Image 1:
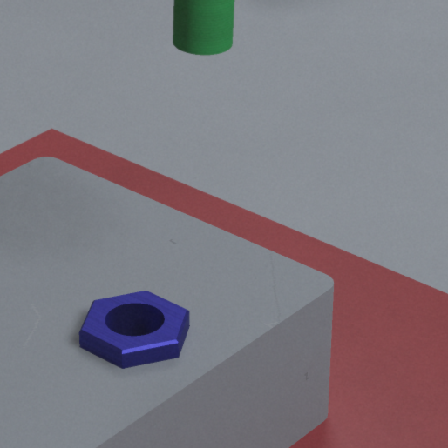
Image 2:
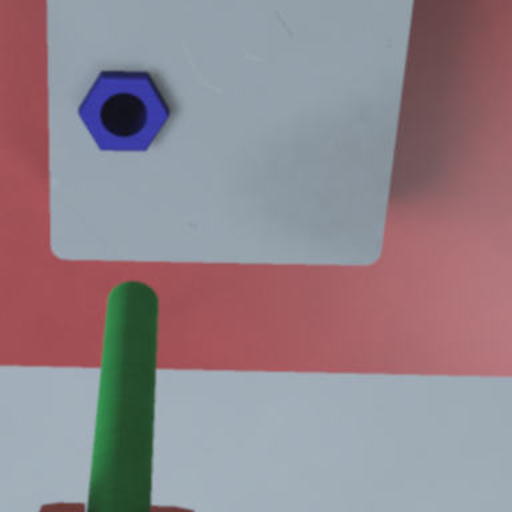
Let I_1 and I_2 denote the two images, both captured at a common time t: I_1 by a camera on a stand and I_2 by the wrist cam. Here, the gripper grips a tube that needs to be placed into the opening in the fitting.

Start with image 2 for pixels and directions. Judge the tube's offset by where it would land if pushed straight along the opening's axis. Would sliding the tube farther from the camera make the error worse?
Yes

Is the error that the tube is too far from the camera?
Yes

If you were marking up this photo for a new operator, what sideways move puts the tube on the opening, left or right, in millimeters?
Left, 2.8 mm

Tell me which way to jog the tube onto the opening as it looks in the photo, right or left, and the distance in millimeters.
Left, 2.8 millimeters

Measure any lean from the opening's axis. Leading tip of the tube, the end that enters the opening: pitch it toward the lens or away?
Away

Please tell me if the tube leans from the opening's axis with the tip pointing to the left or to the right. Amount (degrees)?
1° right
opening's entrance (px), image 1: (134, 319)
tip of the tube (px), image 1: (202, 42)
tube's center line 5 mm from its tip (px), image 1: (203, 11)
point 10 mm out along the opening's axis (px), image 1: (133, 263)
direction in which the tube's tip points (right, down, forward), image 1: [-0.03, 0.86, 0.51]
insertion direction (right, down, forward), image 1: [0.00, 0.85, 0.52]
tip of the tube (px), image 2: (133, 302)
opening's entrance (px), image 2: (123, 115)
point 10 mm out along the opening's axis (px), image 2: (122, 135)
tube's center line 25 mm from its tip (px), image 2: (127, 386)
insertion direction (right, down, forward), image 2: [0.03, -0.51, 0.86]
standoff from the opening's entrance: 38.7 mm
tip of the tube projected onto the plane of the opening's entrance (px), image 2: (135, 204)
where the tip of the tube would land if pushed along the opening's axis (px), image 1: (202, 264)
